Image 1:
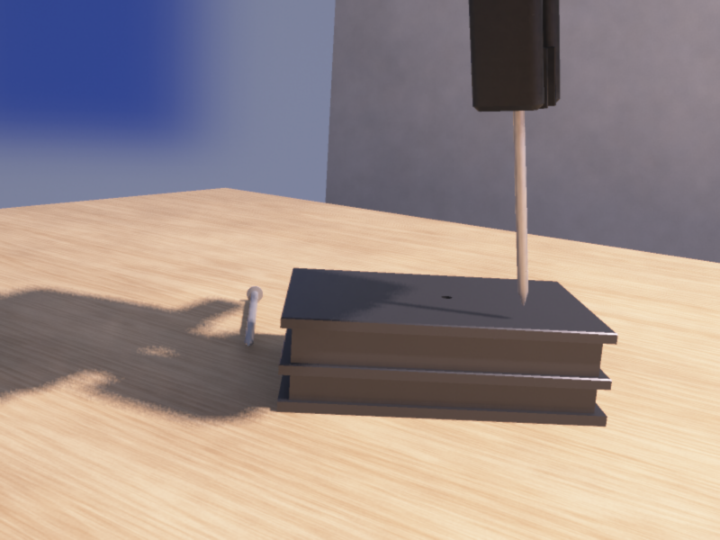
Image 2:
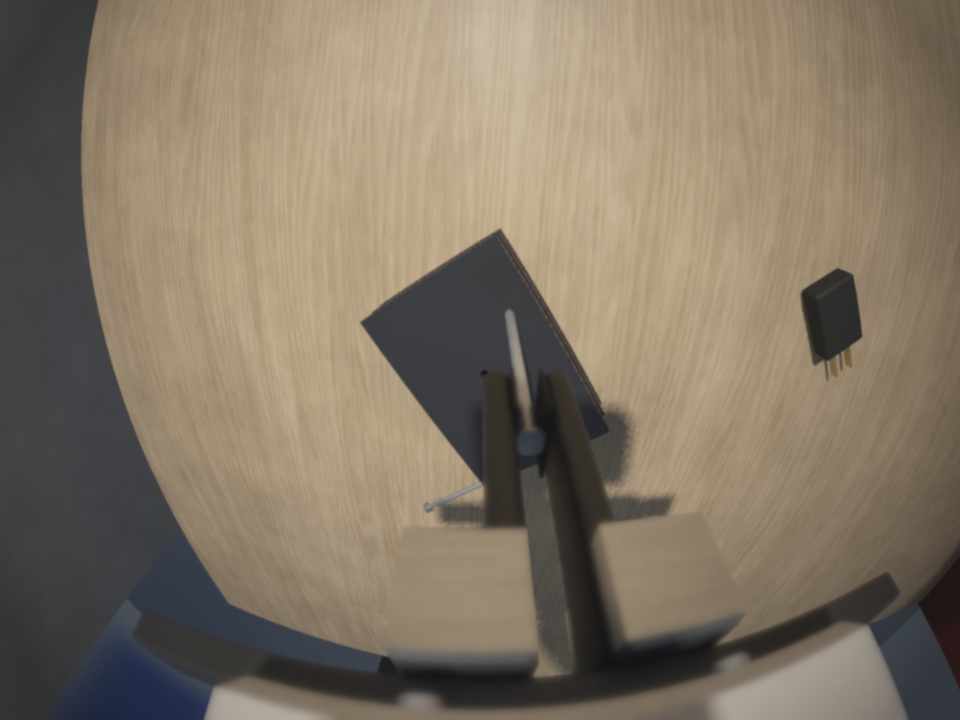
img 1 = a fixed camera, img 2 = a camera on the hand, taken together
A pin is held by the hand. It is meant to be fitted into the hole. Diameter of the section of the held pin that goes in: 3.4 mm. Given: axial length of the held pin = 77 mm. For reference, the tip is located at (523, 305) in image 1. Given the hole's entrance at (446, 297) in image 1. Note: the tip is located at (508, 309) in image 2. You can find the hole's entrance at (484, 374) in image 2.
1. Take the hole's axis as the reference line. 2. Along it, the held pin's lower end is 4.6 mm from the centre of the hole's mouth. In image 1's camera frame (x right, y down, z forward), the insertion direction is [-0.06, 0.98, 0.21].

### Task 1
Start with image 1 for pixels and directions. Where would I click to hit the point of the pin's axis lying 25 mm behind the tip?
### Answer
(521, 228)
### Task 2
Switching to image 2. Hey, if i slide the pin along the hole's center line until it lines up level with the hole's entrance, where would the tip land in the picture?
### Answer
(509, 306)
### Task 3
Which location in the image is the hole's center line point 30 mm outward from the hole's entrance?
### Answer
(475, 410)
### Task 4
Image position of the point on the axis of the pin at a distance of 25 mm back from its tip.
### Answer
(513, 338)
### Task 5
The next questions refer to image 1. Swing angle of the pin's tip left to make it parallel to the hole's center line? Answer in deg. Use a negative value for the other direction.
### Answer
7
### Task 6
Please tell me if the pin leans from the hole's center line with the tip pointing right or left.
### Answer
Right
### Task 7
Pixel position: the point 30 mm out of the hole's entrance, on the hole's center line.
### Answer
(453, 210)
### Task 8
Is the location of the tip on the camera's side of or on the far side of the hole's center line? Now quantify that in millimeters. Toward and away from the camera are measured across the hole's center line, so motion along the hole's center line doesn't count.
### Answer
20.2 mm to the camera's side
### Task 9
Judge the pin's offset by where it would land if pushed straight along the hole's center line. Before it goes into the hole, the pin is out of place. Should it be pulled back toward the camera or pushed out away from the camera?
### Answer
Pushed out
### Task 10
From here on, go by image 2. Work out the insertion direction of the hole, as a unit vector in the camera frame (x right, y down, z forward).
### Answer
[0.12, -0.41, 0.90]
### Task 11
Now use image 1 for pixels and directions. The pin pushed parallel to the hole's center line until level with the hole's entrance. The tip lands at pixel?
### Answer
(521, 320)
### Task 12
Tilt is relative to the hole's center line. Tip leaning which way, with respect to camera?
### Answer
Away from the camera.
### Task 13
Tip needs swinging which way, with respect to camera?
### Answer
Toward the camera.
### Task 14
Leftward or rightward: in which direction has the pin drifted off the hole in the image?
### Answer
Rightward
